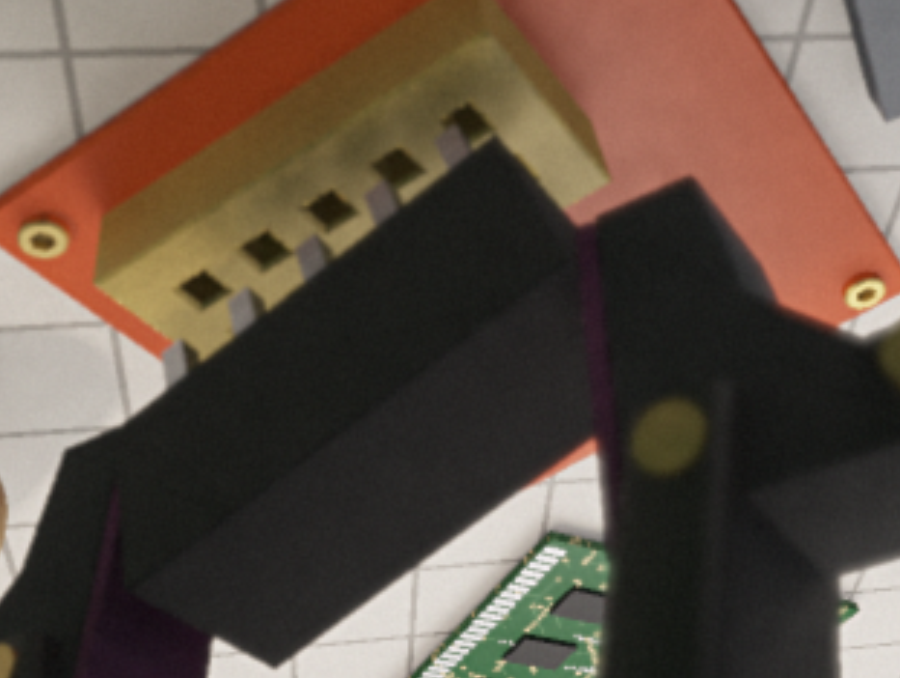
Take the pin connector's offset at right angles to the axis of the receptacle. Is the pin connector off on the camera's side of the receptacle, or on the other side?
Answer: the camera's side
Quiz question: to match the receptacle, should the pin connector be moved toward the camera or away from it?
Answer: Away from it
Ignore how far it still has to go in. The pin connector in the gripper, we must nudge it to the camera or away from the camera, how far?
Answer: Away from the camera, 2 mm.
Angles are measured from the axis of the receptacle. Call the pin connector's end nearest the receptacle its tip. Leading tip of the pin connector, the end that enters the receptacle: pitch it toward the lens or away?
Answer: Toward the lens
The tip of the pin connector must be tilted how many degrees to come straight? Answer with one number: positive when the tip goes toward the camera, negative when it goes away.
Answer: +6°
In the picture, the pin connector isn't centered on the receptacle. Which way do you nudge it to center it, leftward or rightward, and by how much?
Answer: Rightward, 2 mm
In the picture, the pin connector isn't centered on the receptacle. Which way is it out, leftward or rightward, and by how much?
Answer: Leftward, 2 mm
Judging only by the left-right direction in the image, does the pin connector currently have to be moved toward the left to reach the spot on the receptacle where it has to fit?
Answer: No
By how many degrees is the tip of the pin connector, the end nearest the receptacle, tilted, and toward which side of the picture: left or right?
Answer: 8° to the left
